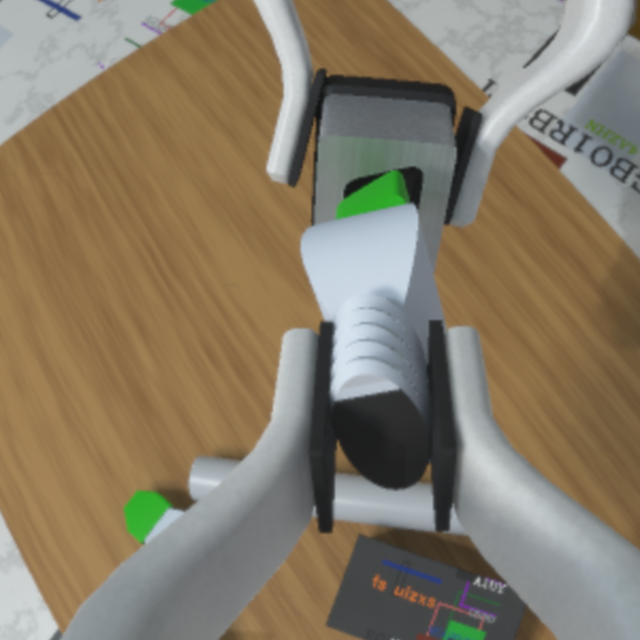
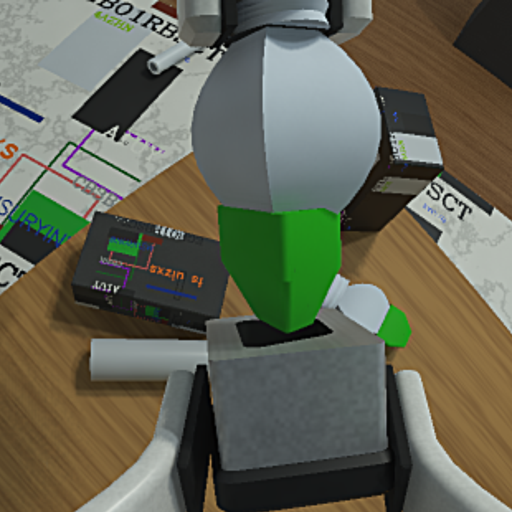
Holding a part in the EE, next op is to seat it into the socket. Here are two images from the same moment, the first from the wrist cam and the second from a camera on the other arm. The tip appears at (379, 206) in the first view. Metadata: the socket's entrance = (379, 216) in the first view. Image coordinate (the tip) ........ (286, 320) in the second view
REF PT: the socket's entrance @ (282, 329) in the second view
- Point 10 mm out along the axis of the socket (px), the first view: (379, 248)

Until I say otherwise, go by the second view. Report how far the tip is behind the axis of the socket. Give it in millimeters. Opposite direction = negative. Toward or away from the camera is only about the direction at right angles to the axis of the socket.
-3.8
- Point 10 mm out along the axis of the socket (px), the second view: (277, 269)
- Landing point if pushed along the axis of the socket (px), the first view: (379, 200)

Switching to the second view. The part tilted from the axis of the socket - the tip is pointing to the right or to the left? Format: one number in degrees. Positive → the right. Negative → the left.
-1

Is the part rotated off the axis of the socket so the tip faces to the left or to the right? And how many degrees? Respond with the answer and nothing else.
Left, 1 degree
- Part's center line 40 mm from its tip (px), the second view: (274, 67)
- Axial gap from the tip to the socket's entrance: 2.0 mm
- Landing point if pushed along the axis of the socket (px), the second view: (287, 333)

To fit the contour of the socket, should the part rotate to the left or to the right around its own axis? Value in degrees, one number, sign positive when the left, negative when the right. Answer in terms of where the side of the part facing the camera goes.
19

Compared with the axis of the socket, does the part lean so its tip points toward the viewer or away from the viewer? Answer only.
Away

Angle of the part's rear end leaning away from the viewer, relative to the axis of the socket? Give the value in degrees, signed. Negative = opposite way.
-7
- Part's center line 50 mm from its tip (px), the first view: (381, 384)

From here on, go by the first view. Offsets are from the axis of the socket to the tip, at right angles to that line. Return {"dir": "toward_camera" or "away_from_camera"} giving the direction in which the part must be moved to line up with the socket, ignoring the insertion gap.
{"dir": "away_from_camera"}

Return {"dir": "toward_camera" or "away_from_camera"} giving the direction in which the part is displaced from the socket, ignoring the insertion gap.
{"dir": "toward_camera"}
